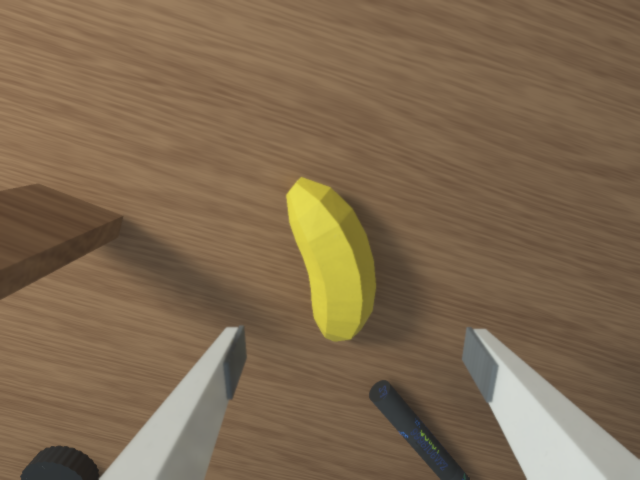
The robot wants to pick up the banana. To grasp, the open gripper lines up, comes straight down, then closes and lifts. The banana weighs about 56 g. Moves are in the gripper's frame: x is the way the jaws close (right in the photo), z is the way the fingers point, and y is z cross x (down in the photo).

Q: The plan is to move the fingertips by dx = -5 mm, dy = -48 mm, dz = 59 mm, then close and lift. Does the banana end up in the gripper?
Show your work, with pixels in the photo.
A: Open fingertips: [256, 189] and [421, 189]
Their height above the table: 16 mm
Way in: clear.
The fingers overlap it by 9 mm from their tips.
They meet a corner or a slope.
That's too steep for friction to hold.
Answer: No.

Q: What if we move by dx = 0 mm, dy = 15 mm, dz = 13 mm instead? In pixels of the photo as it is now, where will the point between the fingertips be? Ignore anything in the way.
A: [351, 354]

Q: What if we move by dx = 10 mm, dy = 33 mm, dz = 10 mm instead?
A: [373, 392]

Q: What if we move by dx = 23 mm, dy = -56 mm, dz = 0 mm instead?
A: [429, 196]

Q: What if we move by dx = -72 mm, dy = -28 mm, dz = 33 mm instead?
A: [187, 243]
